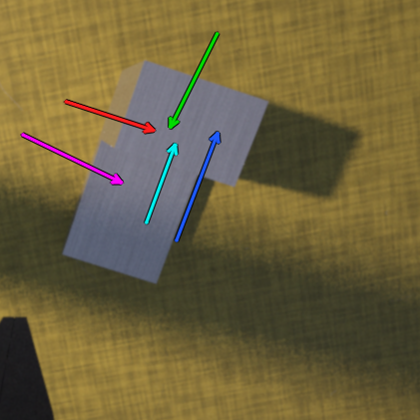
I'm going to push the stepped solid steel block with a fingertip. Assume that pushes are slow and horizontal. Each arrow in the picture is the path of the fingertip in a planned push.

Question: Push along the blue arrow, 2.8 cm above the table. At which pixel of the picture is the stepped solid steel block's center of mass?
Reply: [159, 146]

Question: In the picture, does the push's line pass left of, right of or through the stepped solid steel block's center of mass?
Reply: Right of it

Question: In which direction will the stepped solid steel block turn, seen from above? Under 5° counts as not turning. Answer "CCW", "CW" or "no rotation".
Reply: CCW
